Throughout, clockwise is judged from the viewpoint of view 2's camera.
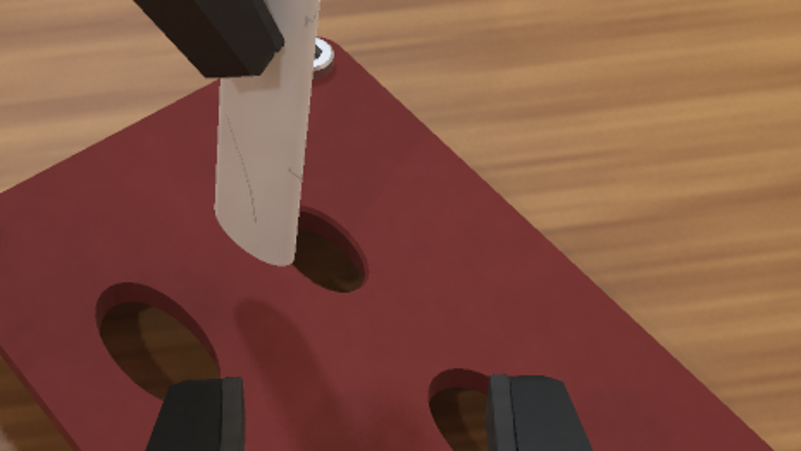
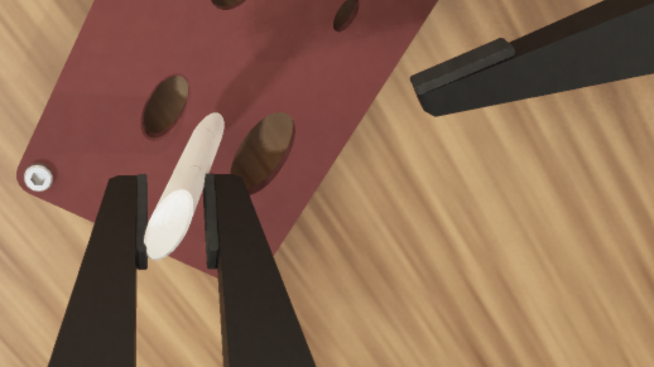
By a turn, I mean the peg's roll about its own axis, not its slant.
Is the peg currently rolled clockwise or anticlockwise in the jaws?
clockwise

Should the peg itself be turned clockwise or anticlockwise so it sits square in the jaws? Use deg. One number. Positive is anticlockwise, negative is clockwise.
26

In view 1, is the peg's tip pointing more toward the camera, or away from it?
away
